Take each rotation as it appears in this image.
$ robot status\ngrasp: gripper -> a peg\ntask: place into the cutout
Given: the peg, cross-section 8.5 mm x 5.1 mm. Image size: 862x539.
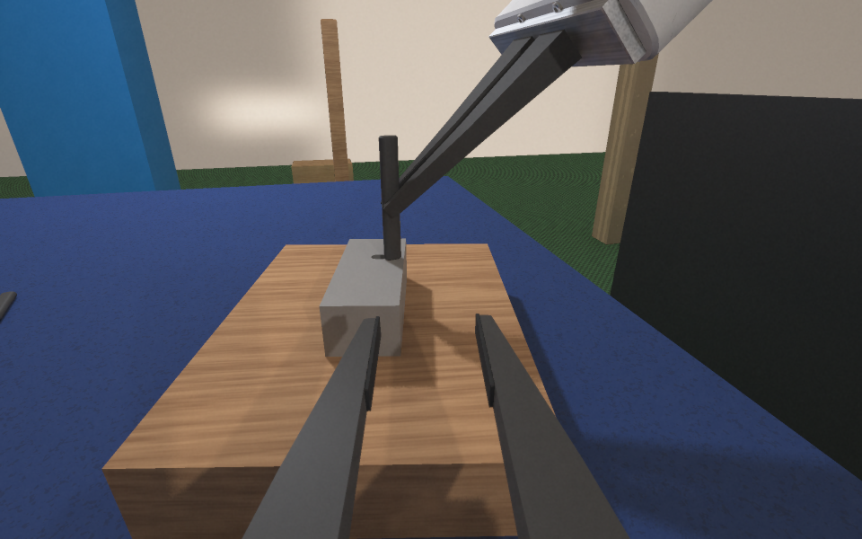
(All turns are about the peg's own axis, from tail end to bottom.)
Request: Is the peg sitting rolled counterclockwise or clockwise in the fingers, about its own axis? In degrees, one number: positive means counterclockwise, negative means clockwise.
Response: 12
